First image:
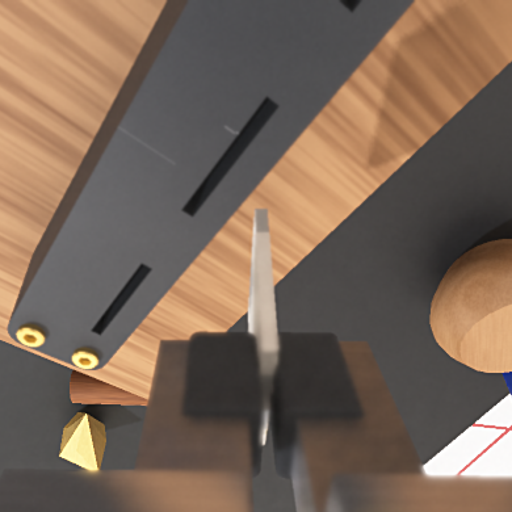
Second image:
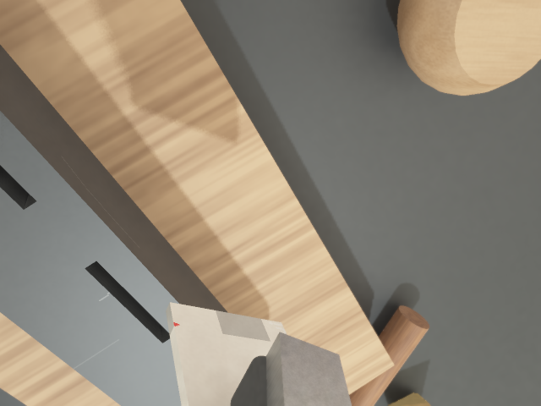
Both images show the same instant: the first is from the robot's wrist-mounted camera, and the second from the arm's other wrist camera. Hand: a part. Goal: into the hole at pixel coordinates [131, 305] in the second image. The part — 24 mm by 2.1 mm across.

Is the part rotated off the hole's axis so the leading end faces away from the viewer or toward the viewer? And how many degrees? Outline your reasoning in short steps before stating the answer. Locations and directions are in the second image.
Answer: Leading end at [226, 316]
10 mm back along its center line: [238, 353]
If it were straight, that would be at [238, 353]
The difference has a component of 0.0 px toward the viewer
At about 4.12 px/mm, that's 0.0 / 4.12 = 0.0 mm
Its tail end leans asin(0.0 / 10) = 0° that way
=> 0°

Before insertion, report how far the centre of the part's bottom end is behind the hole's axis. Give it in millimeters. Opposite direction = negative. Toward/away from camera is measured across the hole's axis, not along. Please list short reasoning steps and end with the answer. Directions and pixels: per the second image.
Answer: The second image: leading end at [226, 316], hole at [131, 305]
The first image: leading end at [256, 264], hole at [226, 162]
Let g be the gap along the axis, d the offset away from the second image's camera, and s the offset to the right in the second image
s ≈ 17.1 mm
In the second image it looks 4.5 mm out along the axis: 0.62 g + 0.78 d - 0.11 s = 4.5
In the first image it looks 5.8 mm across the axis (right is positive): -0.87 d + 0.49 s = 5.8
Solving: g = 6.6 mm, d = 3.0 mm
=> 3.0

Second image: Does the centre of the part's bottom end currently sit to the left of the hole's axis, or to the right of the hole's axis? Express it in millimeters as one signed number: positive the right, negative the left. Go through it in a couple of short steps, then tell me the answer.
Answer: Leading end at [226, 316], hole at [131, 305]
Gap along the axis ≈ 6.6 mm
Pushed straight in, it lands at [219, 295]
Its miss has a component of 87.7 px to the right
Scale that way ≈ 5.13 px/mm
Offset = 87.7 / 5.13 = 17.1 mm
=> 17.1

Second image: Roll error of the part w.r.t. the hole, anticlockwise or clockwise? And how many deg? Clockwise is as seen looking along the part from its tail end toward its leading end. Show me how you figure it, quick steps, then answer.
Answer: Across its leading end, its midline runs from [167, 306] to [278, 325]
Matched to the hole, that would run from [193, 277] to [255, 350]
So it's rolled about 36° anticlockwise
=> Anticlockwise, 36°
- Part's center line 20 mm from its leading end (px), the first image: [260, 344]
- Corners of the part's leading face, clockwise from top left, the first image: [254, 207], [267, 207], [258, 311], [248, 311]
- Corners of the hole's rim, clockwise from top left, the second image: [84, 268], [96, 260], [172, 336], [162, 343]
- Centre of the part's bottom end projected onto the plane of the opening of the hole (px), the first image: [255, 242]
